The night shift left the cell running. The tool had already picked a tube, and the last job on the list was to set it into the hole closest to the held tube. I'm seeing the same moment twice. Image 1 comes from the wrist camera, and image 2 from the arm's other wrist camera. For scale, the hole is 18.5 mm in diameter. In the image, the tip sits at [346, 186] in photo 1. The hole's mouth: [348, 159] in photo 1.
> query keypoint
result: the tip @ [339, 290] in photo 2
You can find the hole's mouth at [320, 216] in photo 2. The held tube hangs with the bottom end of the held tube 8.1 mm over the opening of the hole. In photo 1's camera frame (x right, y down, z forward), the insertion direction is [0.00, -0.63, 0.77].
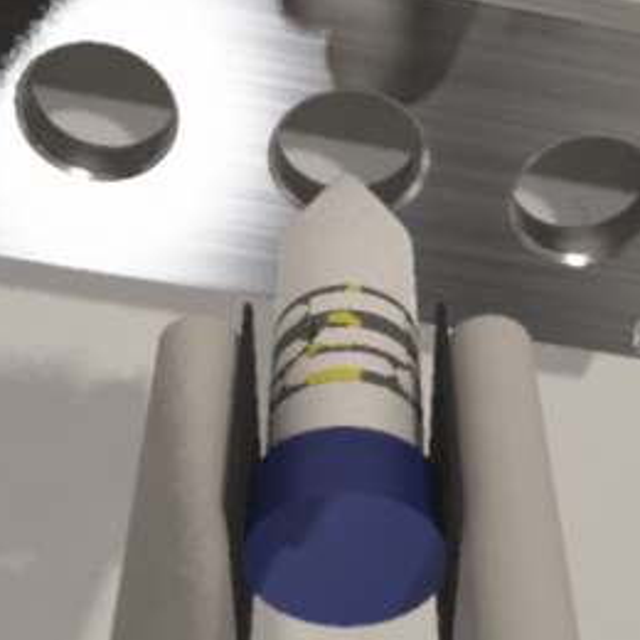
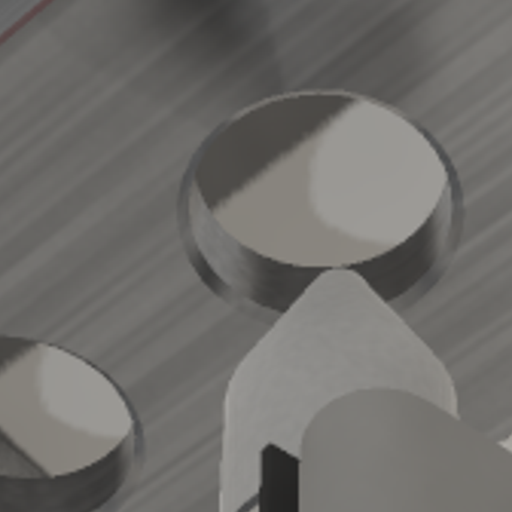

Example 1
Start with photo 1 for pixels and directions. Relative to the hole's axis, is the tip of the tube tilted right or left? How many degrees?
0°
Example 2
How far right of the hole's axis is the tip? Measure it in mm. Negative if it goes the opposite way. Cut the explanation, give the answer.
-0.2
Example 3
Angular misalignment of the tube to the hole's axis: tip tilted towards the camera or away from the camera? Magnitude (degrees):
0°
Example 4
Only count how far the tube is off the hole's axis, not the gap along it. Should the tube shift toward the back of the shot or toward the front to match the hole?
Toward the back
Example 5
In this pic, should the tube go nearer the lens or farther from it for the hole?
Farther
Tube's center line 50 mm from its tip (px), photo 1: [345, 506]
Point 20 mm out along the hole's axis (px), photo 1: [348, 258]
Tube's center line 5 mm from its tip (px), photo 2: [339, 334]
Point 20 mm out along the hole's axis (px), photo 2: [319, 391]
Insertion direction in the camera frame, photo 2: [0.00, -0.64, 0.77]
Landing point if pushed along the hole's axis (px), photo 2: [338, 224]
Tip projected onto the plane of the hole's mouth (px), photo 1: [346, 149]
